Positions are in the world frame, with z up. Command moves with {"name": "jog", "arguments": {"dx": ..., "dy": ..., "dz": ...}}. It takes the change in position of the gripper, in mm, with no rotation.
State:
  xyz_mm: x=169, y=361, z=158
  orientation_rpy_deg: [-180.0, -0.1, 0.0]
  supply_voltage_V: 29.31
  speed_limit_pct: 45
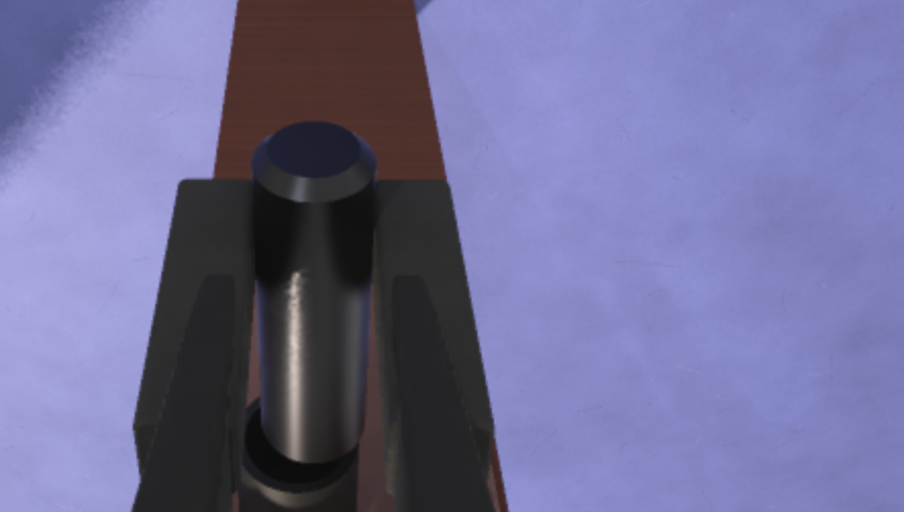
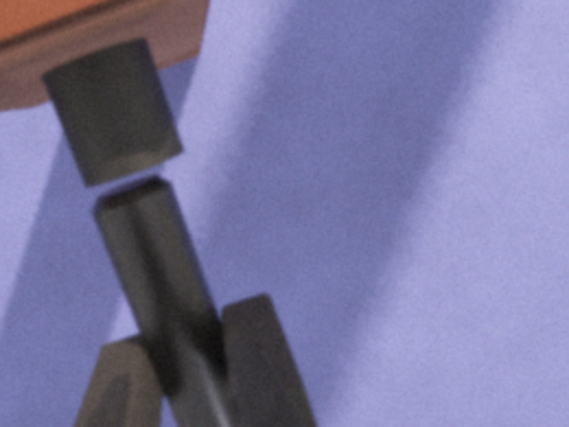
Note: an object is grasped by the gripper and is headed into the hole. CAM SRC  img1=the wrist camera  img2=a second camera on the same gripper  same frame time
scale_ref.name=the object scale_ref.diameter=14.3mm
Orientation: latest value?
[-180.0, -0.1, 0.0]

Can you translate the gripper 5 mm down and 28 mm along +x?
{"name": "jog", "arguments": {"dx": 28, "dy": 0, "dz": -5}}
